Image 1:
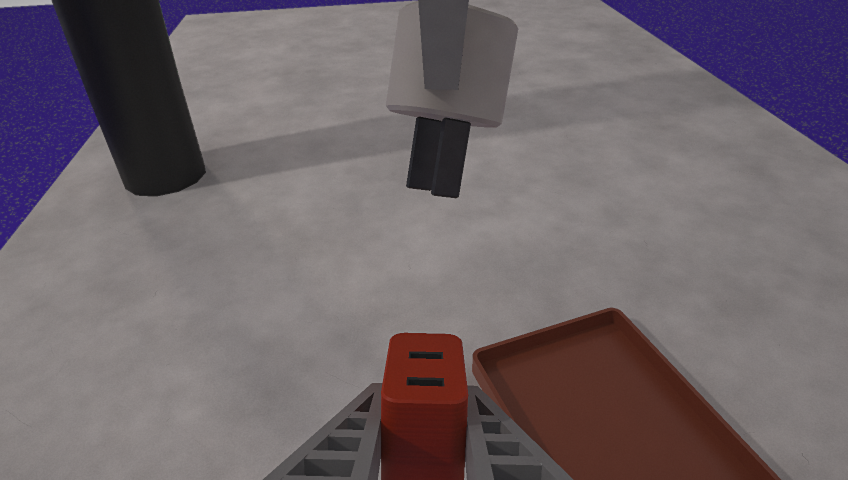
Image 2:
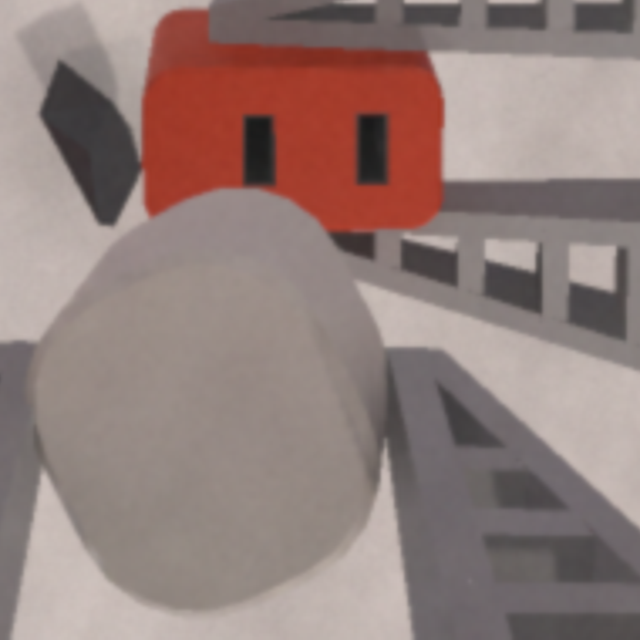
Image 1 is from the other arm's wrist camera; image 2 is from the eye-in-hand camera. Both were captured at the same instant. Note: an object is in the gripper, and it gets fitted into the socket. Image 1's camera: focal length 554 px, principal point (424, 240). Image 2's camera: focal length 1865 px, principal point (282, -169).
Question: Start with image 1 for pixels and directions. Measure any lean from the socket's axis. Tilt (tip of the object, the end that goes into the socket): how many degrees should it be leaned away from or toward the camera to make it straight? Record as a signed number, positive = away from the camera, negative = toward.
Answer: 7°
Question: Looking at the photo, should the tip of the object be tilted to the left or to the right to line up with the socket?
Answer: To the right.
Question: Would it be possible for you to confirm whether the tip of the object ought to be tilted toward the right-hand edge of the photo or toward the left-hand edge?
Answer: It ought to be tilted toward the right-hand edge.
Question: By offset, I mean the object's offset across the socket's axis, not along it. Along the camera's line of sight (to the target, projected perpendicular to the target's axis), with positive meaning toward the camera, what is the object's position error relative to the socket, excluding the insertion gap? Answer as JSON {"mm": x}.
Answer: {"mm": -7}
